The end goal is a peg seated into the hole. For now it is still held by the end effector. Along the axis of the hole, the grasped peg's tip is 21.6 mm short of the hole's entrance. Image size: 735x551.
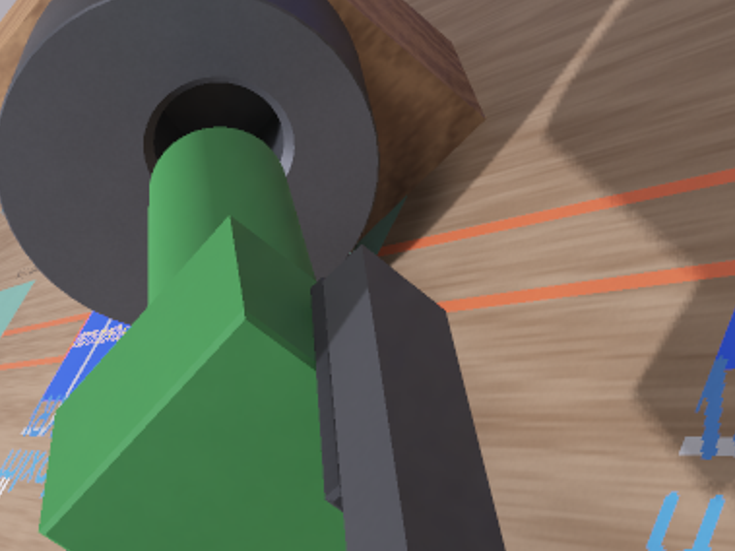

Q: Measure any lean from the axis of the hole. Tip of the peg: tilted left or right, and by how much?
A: Left by 3°
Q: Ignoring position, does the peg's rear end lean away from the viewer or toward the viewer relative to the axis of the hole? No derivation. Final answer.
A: Toward
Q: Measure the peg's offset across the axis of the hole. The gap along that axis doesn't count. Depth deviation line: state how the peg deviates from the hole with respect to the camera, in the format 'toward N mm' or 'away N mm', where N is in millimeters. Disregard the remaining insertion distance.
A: toward 2.7 mm
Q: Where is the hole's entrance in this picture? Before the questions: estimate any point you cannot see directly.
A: (218, 147)
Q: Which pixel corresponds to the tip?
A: (218, 191)
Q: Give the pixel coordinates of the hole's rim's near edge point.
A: (219, 86)
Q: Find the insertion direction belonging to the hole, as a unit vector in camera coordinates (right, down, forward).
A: [0.03, -0.52, 0.85]
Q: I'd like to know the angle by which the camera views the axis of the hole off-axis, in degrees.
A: 25
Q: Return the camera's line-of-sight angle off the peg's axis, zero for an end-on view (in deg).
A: 21
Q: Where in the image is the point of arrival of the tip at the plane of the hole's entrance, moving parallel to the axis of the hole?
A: (219, 132)
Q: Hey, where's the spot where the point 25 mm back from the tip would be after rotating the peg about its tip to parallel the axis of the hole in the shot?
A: (216, 276)
